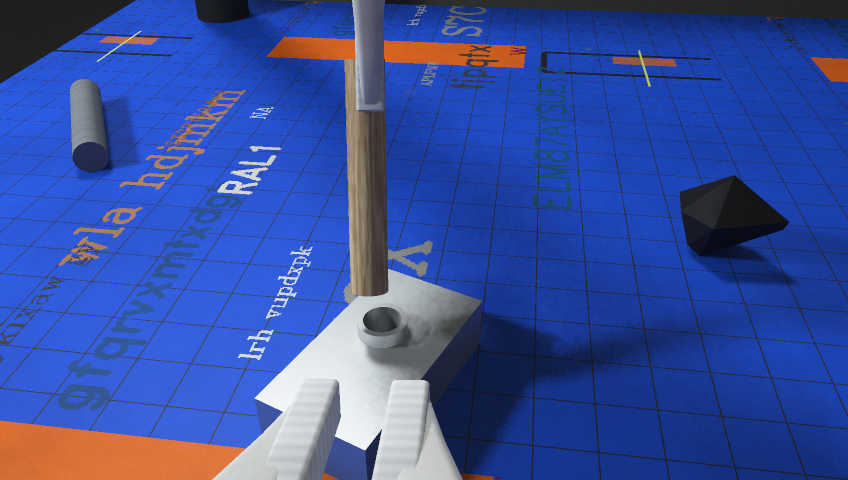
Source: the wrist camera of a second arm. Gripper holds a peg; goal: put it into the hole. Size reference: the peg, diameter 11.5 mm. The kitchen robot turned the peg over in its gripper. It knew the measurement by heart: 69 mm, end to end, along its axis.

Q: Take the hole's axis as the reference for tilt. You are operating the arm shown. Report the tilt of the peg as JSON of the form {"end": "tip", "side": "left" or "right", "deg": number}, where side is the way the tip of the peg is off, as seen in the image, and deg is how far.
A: {"end": "tip", "side": "left", "deg": 2}

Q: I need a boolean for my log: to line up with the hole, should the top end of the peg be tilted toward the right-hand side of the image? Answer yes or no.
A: no

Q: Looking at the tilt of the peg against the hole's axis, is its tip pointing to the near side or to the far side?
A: Near side

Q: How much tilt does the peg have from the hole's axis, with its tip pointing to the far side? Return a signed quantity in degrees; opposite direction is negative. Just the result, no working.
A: -22
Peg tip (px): [369, 290]
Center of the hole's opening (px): [382, 319]
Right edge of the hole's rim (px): [401, 318]
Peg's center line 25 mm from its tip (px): [367, 210]
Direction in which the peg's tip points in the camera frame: [0.00, 0.97, 0.22]
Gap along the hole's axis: 13 mm
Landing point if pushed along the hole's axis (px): [371, 322]
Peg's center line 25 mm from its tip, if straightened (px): [365, 222]
